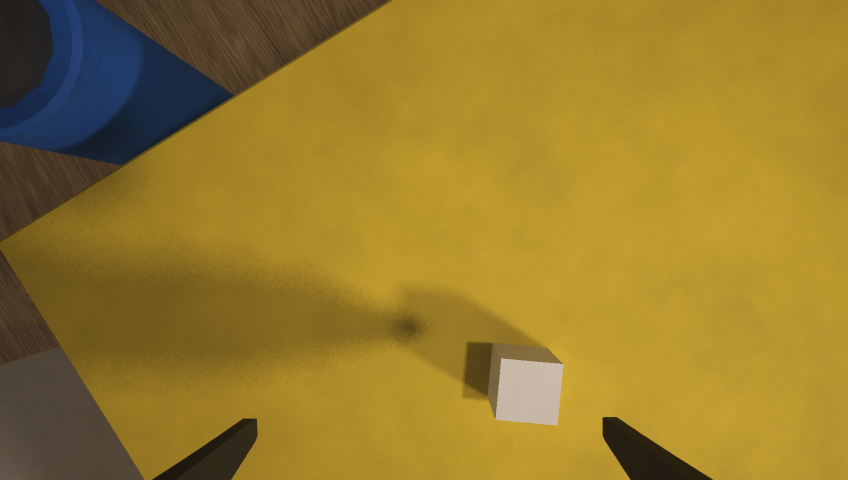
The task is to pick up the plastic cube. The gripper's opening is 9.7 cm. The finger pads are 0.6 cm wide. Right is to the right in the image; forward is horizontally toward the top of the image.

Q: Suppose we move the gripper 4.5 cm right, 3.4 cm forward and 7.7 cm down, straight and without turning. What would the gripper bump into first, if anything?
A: Nothing
